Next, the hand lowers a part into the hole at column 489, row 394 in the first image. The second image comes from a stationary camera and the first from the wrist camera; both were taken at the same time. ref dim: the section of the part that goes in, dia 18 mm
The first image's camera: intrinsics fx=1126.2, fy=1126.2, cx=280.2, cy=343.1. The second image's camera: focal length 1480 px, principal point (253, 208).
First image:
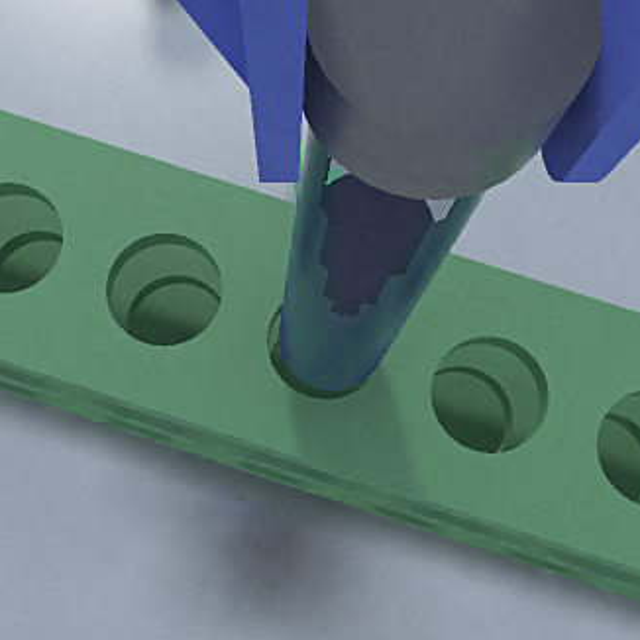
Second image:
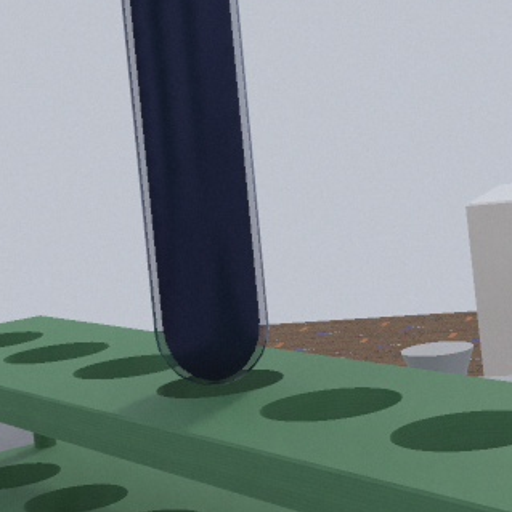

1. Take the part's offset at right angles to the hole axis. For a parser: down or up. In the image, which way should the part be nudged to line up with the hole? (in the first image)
down

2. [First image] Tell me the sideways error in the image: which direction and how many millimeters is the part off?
Left, 27.7 mm
